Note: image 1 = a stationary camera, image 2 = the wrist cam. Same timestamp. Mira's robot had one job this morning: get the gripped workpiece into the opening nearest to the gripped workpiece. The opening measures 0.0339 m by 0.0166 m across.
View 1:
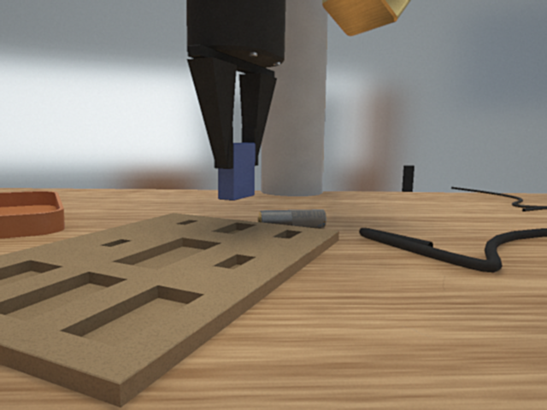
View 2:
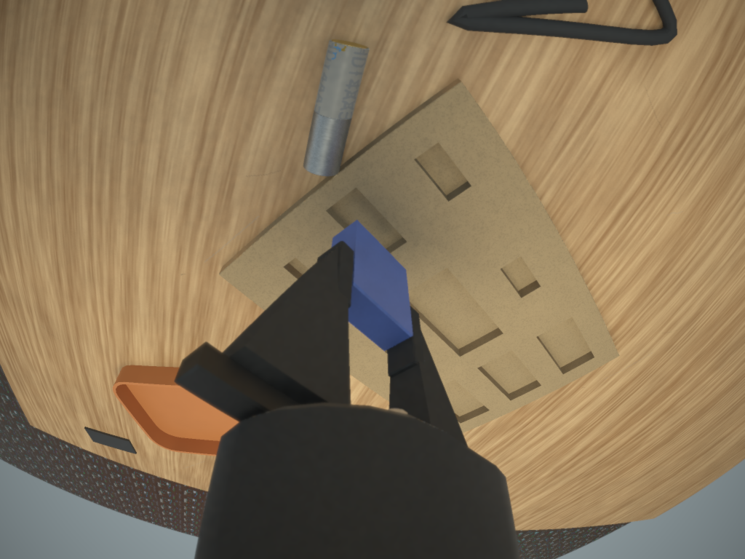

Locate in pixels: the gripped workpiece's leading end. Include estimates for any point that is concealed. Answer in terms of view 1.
(236, 197)
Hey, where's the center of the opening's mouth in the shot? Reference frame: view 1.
(234, 227)
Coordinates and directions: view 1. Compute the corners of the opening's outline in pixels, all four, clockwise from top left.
(210, 231), (236, 222), (256, 224), (232, 234)
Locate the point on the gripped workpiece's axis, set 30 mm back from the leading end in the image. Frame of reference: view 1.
(237, 152)
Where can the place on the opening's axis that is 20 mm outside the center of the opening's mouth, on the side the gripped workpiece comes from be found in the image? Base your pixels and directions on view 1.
(234, 199)
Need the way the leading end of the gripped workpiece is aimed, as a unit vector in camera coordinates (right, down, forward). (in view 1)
[-0.02, 0.99, 0.16]
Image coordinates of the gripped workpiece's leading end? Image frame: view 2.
(370, 253)
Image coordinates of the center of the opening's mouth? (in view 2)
(367, 226)
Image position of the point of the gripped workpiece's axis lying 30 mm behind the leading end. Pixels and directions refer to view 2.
(370, 306)
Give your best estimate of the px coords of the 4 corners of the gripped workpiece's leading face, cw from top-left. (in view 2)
(335, 236), (356, 220), (403, 268), (382, 282)
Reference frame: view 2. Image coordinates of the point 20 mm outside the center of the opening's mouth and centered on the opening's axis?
(367, 253)
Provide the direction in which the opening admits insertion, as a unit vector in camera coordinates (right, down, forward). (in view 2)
[0.00, -0.62, 0.79]
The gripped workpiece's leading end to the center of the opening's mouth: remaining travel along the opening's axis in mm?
21.1 mm
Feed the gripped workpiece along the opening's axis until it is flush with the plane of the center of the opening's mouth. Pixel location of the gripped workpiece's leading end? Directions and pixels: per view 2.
(370, 224)
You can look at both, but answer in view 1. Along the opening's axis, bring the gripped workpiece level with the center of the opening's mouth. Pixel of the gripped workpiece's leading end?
(236, 228)
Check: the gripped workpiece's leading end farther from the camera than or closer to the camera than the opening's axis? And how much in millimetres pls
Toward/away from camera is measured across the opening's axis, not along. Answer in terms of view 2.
Closer, 0.9 mm
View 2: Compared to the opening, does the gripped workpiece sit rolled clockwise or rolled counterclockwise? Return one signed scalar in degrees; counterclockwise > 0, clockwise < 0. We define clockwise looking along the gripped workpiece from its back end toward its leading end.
0
